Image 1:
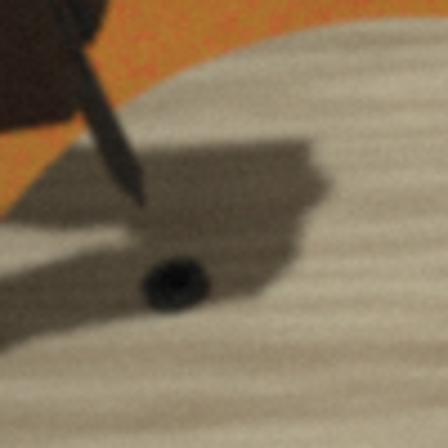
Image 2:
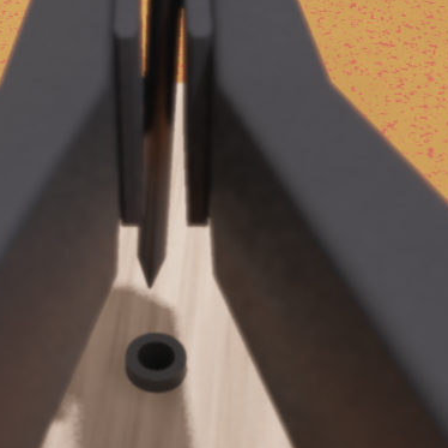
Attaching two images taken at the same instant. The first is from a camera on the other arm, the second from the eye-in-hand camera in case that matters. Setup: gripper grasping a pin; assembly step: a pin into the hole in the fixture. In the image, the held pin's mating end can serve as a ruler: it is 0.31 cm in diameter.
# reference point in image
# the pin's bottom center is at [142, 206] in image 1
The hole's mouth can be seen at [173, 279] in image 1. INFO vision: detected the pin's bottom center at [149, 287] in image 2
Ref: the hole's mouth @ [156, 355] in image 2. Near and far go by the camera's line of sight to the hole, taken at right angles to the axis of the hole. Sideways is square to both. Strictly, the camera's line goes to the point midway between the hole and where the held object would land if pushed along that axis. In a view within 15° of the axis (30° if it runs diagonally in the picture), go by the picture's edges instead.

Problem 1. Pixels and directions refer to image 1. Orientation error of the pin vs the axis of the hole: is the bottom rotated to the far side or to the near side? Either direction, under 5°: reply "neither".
neither
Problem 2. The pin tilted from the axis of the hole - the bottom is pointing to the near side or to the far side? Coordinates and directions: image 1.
far side
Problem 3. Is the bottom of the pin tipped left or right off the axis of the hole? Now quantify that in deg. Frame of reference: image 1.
1.0° right
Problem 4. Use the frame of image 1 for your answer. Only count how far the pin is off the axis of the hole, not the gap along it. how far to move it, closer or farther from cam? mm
closer, 1 mm
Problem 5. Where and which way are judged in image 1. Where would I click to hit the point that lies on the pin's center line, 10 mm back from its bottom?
[109, 137]
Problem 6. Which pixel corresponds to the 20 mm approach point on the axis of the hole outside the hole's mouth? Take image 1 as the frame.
[110, 141]
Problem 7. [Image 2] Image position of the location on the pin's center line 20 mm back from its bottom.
[157, 134]
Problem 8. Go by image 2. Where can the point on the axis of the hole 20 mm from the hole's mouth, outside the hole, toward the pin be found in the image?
[156, 217]
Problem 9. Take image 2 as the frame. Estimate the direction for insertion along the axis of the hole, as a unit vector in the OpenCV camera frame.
[0.04, 0.84, 0.53]
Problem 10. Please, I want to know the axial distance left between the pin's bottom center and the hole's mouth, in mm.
10
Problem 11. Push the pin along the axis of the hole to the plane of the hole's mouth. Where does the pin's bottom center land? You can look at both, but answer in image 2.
[150, 355]
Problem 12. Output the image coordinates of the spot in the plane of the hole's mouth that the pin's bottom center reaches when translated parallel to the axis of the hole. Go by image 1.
[174, 275]
